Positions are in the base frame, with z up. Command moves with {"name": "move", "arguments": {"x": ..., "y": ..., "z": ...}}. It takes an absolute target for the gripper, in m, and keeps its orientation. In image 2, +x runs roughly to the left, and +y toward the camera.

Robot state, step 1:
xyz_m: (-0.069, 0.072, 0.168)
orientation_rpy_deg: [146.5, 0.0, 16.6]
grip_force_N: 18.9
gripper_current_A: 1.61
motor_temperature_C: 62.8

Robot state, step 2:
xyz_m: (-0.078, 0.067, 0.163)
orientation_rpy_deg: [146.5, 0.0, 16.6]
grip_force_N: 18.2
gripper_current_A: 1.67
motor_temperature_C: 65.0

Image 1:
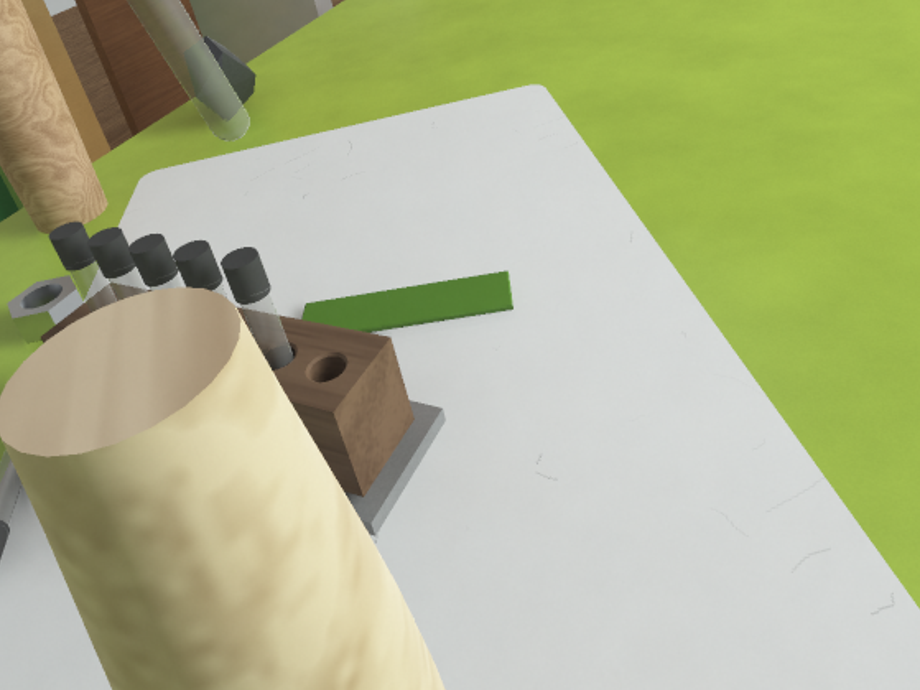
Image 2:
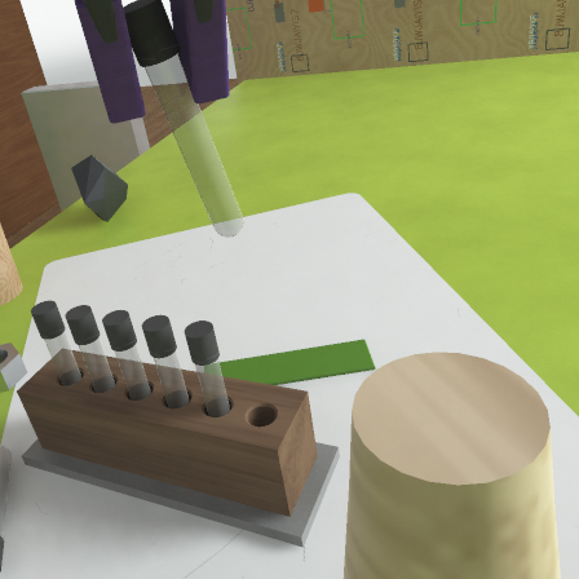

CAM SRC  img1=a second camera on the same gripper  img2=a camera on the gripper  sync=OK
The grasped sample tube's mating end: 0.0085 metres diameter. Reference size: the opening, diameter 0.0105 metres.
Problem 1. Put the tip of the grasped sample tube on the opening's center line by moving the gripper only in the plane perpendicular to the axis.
{"name": "move", "arguments": {"x": -0.073, "y": 0.054, "z": 0.163}}

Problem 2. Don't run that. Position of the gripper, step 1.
(-0.069, 0.072, 0.168)

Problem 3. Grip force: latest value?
18.2 N
